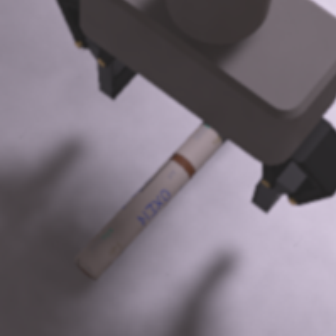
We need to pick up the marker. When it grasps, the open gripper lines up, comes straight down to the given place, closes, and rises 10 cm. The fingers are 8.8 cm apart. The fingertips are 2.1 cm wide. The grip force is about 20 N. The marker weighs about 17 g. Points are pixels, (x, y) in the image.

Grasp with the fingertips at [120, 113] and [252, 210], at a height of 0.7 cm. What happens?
It's held firmly, and lifts cleanly.
